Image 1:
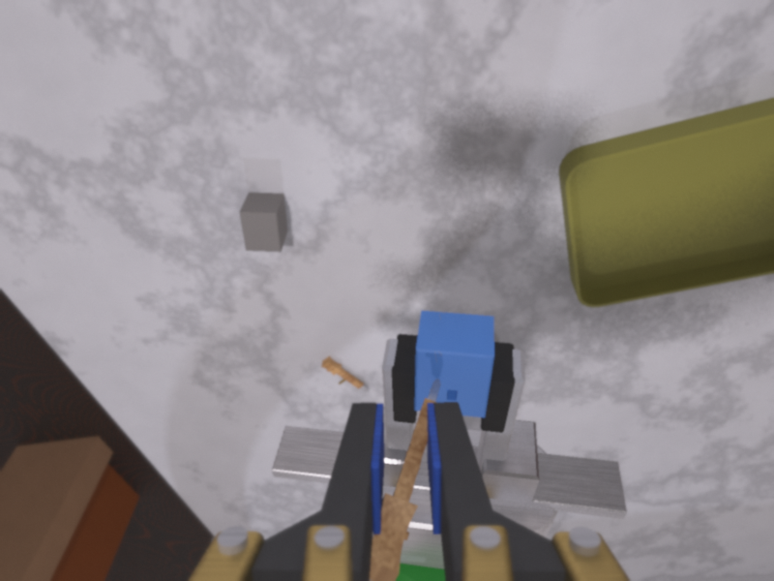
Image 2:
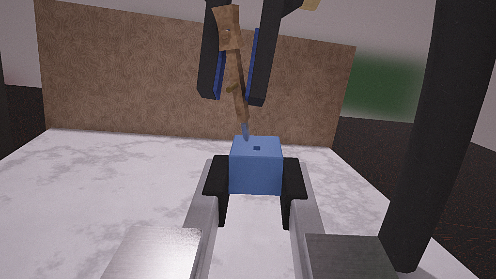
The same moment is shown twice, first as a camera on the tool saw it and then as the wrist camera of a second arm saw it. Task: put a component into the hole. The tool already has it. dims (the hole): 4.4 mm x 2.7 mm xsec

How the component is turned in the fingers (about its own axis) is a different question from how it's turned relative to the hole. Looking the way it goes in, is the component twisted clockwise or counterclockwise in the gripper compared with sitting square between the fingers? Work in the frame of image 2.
It's twisted clockwise in the gripper.

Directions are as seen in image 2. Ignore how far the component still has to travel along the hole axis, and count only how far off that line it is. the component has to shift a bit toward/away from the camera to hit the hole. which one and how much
toward, 6.6 mm

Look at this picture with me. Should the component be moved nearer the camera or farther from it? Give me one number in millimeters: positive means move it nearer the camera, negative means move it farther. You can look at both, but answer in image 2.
+6.6 mm

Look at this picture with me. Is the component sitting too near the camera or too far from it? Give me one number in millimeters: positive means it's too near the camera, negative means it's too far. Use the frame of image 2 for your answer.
-6.6 mm

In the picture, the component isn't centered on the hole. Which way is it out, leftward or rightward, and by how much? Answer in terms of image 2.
Leftward, 4.1 mm

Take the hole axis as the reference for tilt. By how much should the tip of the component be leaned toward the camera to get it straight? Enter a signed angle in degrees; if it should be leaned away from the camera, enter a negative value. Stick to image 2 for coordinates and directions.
2.7°

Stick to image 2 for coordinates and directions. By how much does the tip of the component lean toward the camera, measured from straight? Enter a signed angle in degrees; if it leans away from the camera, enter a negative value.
-2.7°

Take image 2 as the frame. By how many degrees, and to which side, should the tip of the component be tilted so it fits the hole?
9.7° to the left

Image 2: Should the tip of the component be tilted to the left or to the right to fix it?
The tip should be tilted to the left.

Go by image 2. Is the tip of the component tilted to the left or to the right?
The tip is tilted to the right.

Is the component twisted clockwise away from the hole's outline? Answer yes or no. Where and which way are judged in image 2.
Yes

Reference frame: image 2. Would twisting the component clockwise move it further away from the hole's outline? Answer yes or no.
Yes

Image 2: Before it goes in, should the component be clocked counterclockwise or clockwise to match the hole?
counterclockwise
